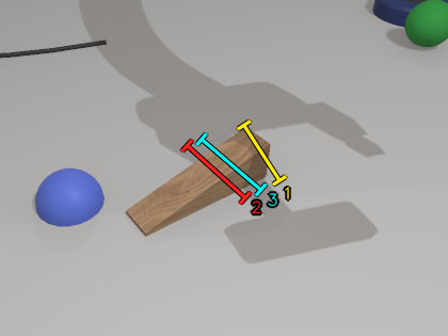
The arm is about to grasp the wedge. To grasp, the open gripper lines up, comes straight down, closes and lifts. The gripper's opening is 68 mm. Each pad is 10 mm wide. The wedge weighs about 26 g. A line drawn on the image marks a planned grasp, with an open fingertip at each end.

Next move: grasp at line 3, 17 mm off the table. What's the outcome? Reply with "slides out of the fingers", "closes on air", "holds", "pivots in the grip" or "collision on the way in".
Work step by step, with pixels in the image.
Open fingertips: [201, 139] and [260, 189]
Way in: clear.
The fingers overlap it by 8 mm from their tips.
Width at the pads: 25 mm
Once gripped, the pads press on it head-on.
Weight: about 26 g
Center of mass: [215, 176], 12 mm horizontally from the middle of where it's gripped
The pads can hold that.
Answer: holds
